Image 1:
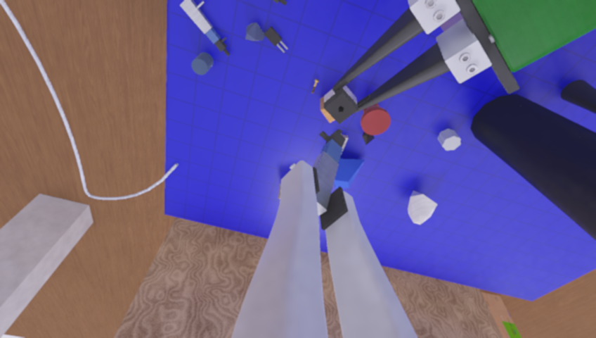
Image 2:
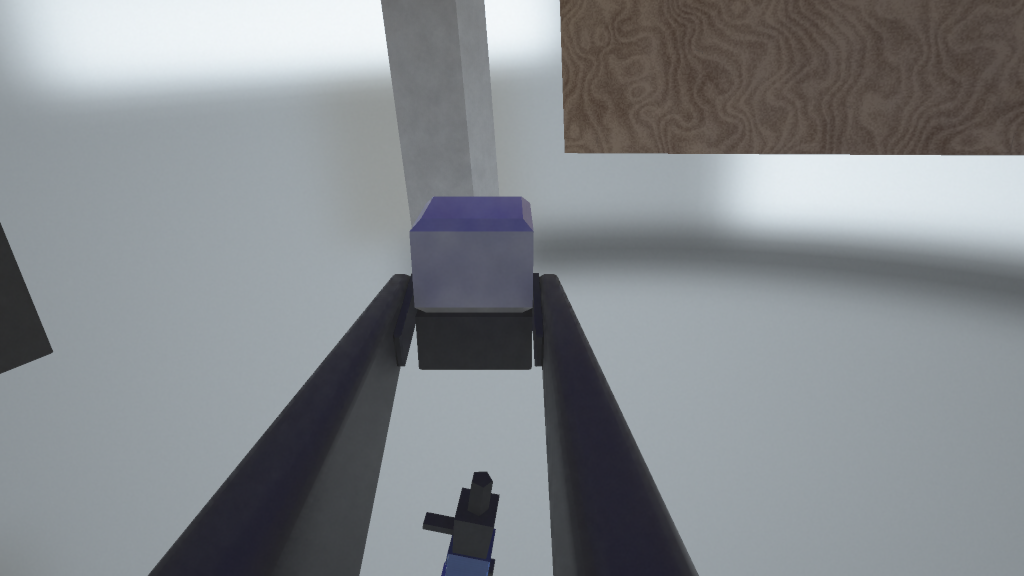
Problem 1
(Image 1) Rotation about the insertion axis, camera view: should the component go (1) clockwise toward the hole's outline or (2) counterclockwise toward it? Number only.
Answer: 1
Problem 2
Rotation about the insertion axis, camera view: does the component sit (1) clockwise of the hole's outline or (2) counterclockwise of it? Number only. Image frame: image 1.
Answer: 2
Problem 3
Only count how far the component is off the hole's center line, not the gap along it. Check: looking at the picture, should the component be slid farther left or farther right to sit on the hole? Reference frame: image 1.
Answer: Farther right
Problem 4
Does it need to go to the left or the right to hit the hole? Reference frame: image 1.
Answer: right
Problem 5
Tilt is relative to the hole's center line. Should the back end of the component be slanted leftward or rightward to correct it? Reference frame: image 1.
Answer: It should be slanted rightward.
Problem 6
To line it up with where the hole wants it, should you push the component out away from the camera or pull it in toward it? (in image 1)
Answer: Pull in
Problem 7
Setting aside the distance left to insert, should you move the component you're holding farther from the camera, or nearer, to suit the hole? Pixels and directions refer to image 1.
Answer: Nearer
